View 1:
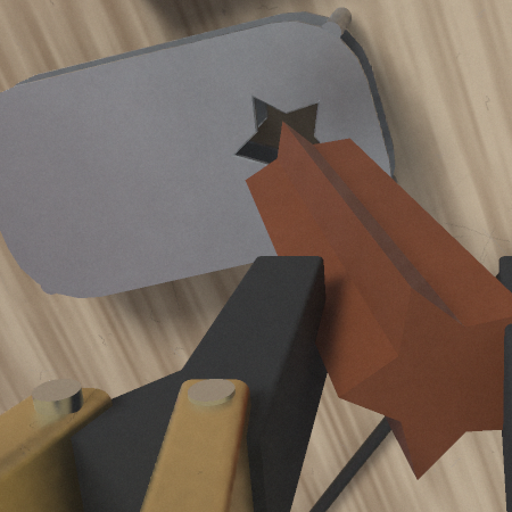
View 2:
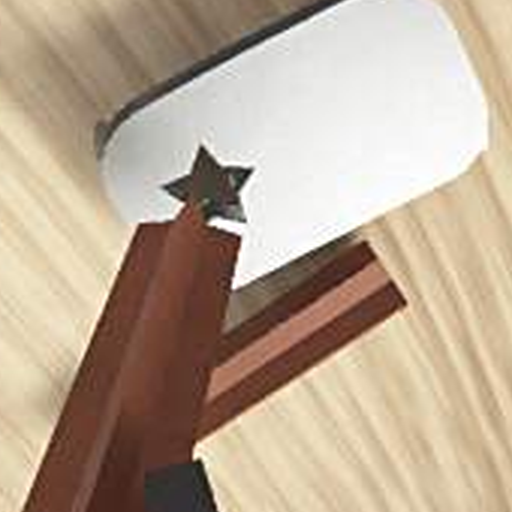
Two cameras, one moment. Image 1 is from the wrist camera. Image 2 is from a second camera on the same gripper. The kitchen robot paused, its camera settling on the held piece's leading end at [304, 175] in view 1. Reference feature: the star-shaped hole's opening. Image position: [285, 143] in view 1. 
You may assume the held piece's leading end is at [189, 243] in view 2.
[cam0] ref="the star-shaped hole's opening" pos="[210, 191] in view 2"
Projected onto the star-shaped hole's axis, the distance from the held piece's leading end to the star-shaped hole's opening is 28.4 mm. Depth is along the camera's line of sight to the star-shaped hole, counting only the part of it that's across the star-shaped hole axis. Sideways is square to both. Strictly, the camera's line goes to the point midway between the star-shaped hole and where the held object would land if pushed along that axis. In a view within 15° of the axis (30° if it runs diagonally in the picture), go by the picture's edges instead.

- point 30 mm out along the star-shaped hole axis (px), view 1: [263, 179]
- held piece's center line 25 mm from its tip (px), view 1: [323, 202]
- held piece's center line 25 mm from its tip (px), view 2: [171, 302]
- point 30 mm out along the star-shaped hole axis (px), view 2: [227, 233]
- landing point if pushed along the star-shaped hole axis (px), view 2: [178, 202]
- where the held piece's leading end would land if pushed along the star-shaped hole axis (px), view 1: [321, 141]
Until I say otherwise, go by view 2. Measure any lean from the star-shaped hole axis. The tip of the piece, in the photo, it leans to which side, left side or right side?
right
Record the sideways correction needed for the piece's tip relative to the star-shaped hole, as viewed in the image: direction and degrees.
Left, 17°
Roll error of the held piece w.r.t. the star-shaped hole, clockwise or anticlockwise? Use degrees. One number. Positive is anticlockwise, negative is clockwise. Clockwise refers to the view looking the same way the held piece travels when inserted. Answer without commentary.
-13
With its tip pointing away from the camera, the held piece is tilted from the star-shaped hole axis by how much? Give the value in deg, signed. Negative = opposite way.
-4
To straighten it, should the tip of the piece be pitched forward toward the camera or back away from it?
The tip should be pitched back away from the camera.
